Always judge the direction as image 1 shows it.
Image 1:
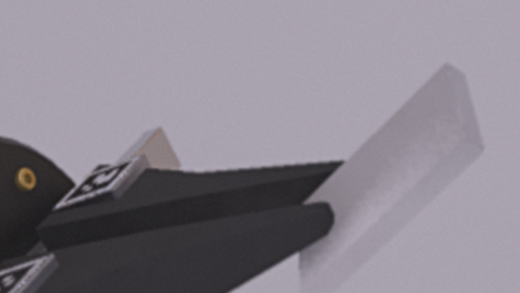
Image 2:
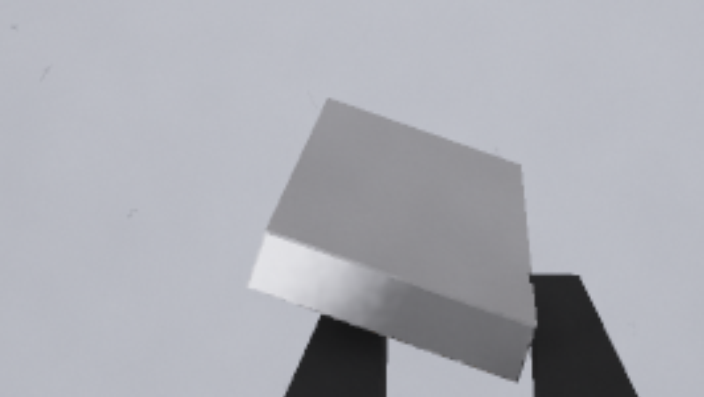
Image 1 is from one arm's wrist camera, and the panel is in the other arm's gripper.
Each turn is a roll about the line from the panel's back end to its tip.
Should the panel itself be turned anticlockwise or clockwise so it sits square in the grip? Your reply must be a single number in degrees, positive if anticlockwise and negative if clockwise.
-20
